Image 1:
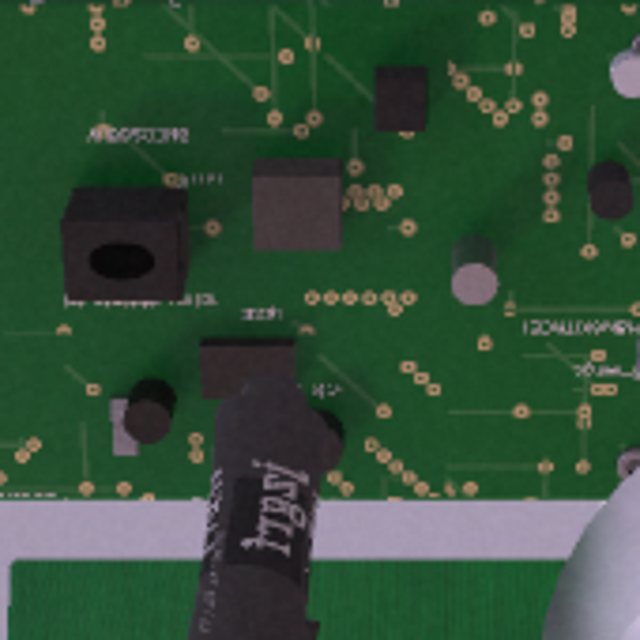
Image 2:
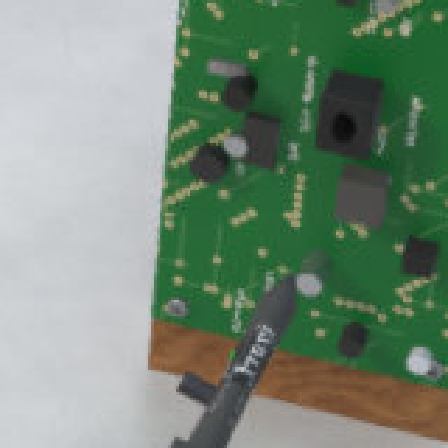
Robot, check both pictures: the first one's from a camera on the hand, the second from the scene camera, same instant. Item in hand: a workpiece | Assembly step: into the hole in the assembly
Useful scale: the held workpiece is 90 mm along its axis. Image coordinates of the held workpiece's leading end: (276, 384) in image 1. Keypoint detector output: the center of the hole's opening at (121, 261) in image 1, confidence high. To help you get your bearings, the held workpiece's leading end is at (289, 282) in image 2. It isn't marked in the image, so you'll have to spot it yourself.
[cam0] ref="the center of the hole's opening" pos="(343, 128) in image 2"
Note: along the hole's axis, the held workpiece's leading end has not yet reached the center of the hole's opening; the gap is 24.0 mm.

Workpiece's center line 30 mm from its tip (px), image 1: (256, 566)
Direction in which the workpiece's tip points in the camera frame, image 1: [-0.01, -0.40, 0.92]
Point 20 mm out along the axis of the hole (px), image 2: (315, 191)
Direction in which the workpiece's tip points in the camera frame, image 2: [0.31, -0.48, 0.82]
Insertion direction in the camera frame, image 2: [0.27, -0.49, 0.83]
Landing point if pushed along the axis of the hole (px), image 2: (323, 205)
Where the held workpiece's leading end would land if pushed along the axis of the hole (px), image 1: (291, 278)
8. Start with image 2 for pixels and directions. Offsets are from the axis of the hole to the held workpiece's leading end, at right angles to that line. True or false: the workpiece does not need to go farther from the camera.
True
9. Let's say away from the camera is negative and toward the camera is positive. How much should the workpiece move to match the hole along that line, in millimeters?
+17.9 mm
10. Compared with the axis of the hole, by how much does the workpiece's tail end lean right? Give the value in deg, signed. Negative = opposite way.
-2
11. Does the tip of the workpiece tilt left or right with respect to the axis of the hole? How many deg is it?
Right, 2°
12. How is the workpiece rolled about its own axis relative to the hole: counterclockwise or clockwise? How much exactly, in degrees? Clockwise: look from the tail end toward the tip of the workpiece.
Clockwise, 17°
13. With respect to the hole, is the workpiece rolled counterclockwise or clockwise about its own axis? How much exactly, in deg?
Clockwise, 17°
